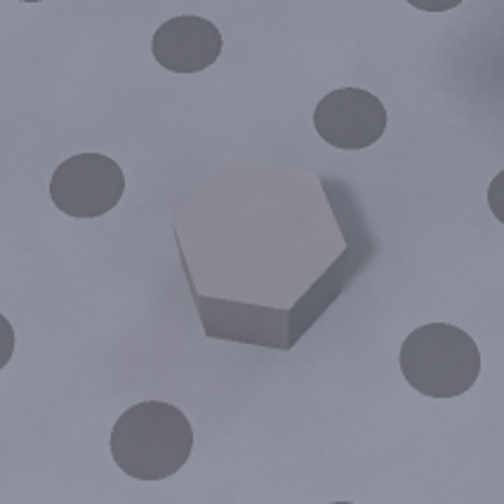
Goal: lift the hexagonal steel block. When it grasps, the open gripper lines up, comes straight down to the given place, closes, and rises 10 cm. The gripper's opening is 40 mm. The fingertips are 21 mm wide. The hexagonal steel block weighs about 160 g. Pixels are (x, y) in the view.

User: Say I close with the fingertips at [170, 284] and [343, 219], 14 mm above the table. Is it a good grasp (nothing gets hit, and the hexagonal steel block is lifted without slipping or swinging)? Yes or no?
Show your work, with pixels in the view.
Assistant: Way in: clear.
The fingers overlap it by 8 mm from their tips.
Width at the pads: 32 mm
Once gripped, the pads press on it head-on.
Weight: about 160 g
Center of mass: [259, 256], 0 mm horizontally from the middle of where it's gripped
The pads can hold that.
Answer: Yes
